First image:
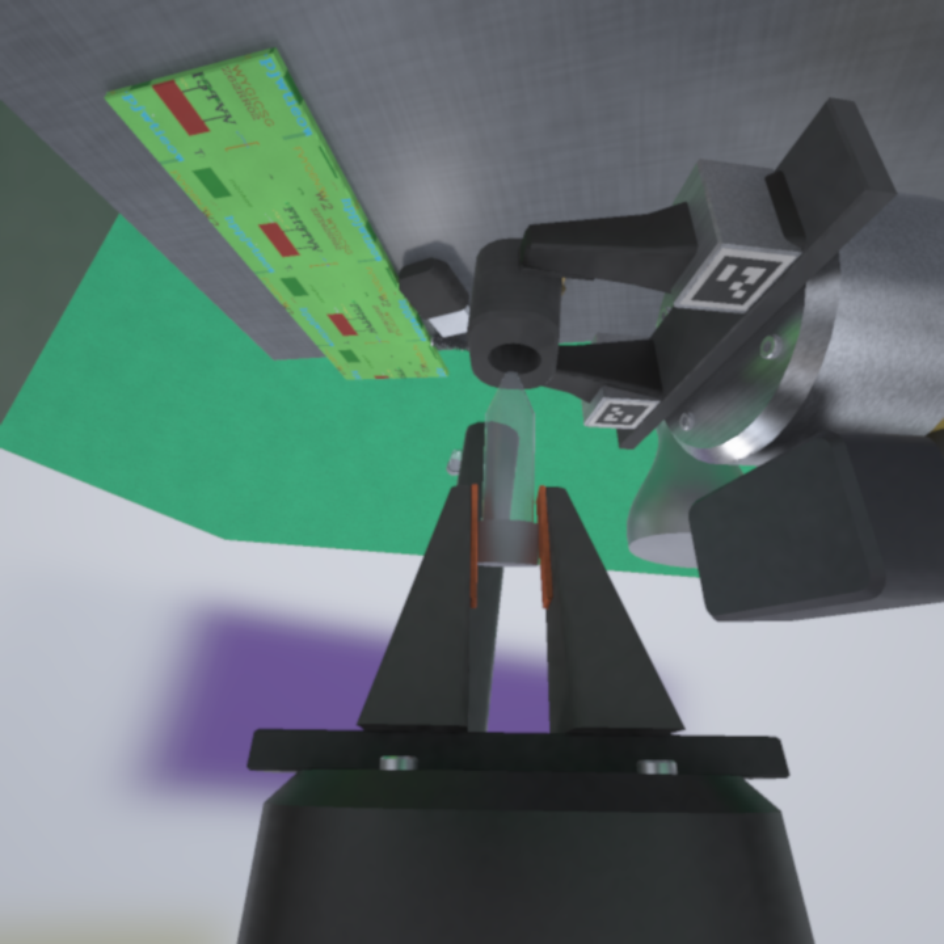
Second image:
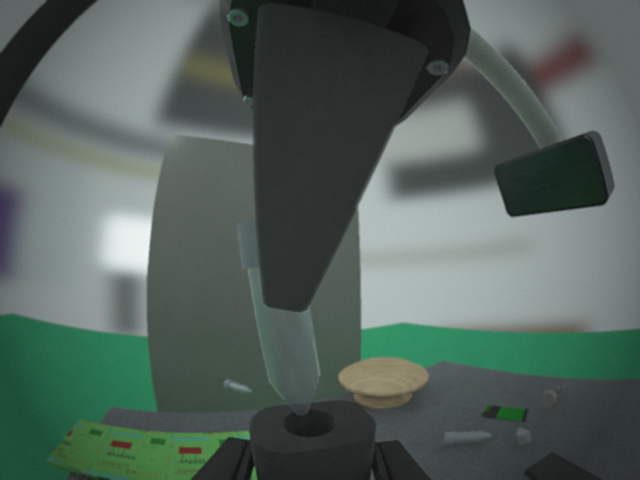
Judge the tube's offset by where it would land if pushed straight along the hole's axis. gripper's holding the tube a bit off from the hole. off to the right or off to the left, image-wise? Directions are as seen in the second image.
to the left
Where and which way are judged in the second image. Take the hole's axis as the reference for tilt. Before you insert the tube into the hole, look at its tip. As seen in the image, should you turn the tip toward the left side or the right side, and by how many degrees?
The left side, 8 degrees
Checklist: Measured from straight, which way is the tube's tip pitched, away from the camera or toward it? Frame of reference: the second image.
The tip is pitched 4° away from the camera.
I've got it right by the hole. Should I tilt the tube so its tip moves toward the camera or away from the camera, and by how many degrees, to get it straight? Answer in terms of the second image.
Tip toward the camera, 4°
